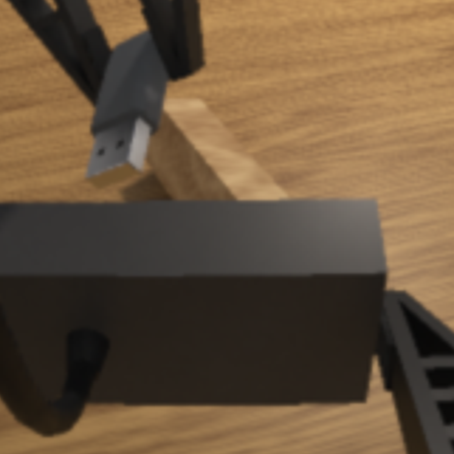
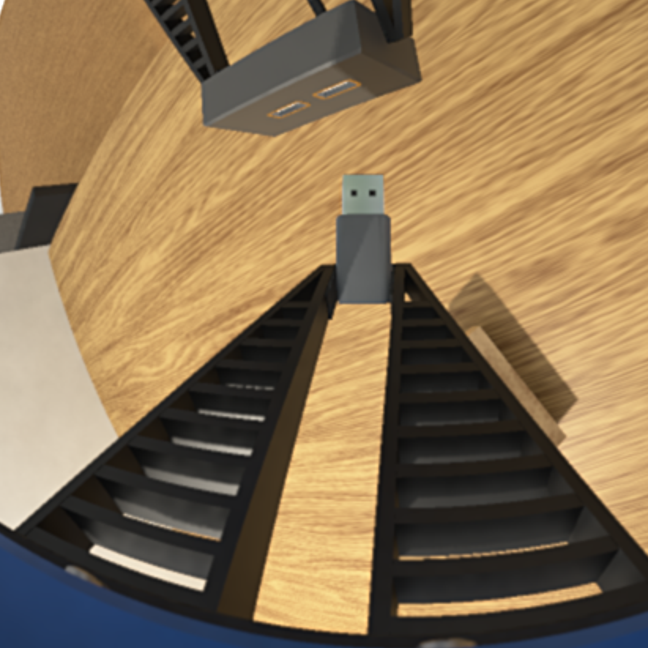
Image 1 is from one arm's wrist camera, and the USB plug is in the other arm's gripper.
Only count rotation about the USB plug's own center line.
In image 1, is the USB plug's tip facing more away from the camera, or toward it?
toward
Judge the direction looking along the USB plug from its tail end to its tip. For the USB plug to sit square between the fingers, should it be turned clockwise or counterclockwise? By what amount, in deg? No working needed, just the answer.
counterclockwise, 5 degrees
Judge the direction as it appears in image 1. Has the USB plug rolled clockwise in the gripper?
no
